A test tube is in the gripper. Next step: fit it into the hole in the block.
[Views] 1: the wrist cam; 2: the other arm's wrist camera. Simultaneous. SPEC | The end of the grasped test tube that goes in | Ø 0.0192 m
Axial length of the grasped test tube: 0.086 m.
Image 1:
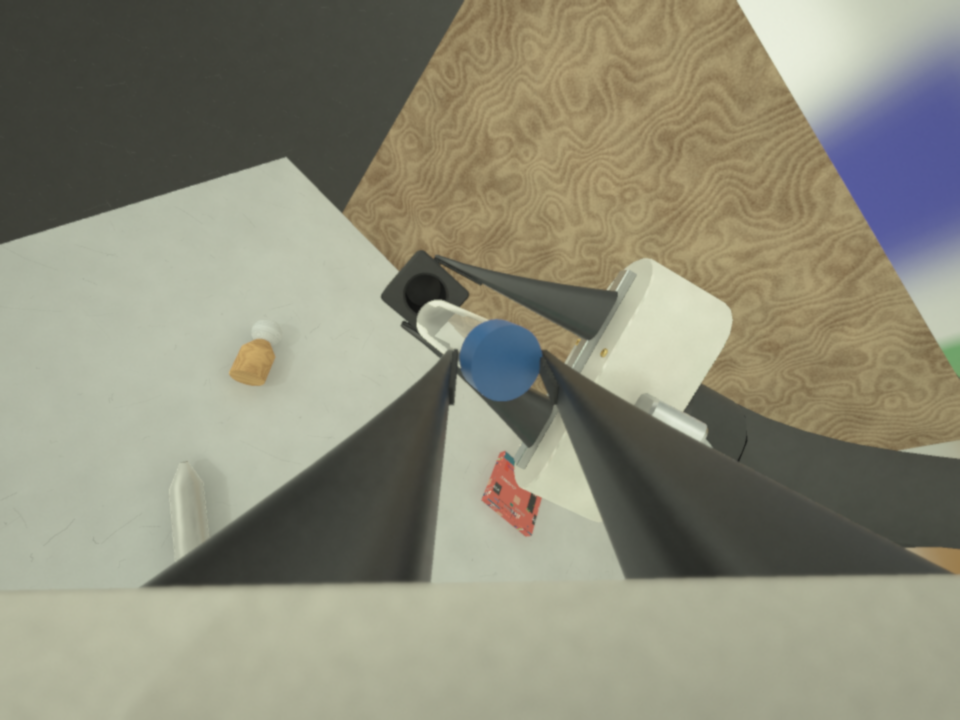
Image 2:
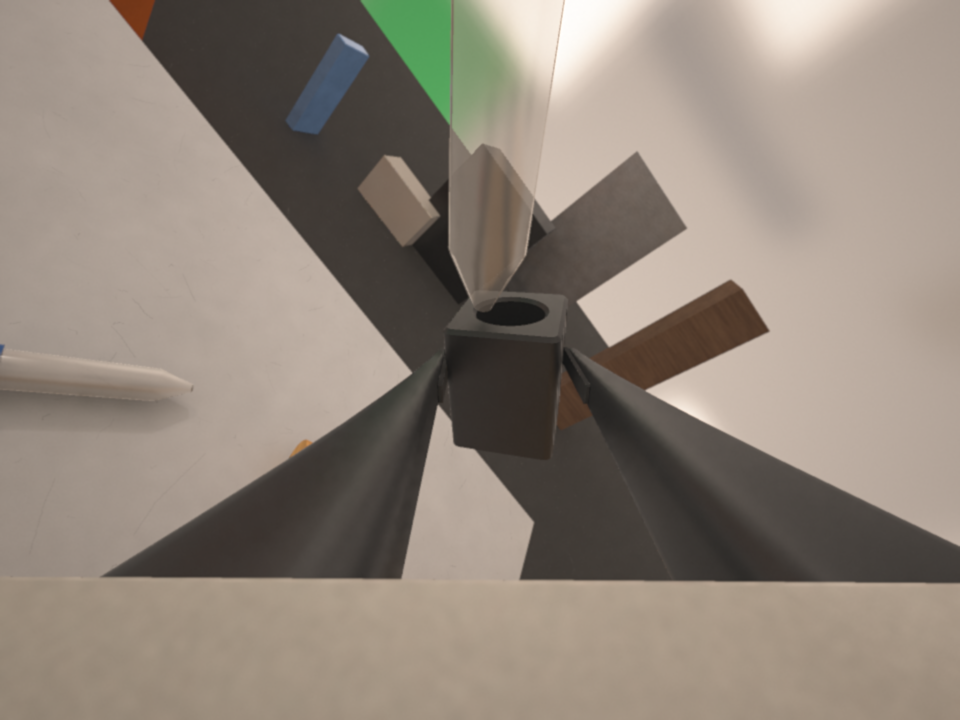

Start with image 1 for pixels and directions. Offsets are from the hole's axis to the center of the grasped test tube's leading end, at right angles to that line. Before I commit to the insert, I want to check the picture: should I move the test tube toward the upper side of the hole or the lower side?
Move it toward the upper side in the picture.
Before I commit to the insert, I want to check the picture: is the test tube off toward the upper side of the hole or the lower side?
It's off toward the lower side in the picture.
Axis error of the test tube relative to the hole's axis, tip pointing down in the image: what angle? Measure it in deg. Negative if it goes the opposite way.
-1
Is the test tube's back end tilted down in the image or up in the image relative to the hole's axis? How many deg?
1 degree down
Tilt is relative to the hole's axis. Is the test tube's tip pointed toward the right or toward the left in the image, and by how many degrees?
Toward the left, 13°
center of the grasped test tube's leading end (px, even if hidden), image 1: x=427, y=315
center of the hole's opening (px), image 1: x=426, y=295
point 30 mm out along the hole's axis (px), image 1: x=429, y=304
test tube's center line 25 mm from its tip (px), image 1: x=443, y=324
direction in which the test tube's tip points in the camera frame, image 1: [-0.40, -0.27, 0.88]
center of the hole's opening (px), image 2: x=510, y=310
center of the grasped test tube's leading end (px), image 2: x=482, y=306
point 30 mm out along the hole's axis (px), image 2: x=511, y=199
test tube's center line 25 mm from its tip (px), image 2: x=490, y=217
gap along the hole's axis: 3 mm
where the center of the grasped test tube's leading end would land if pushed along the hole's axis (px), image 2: x=483, y=317
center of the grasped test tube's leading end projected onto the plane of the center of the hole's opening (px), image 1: x=426, y=314
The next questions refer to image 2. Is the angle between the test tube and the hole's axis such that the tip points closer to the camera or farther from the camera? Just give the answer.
farther
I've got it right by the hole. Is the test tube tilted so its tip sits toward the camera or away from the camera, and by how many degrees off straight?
Tip away from the camera, 12°
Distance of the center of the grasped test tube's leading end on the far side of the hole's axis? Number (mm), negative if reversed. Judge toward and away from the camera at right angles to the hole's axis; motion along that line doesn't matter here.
-5
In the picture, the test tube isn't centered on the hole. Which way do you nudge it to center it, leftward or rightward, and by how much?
Rightward, 8 mm
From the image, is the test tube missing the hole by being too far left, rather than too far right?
Yes
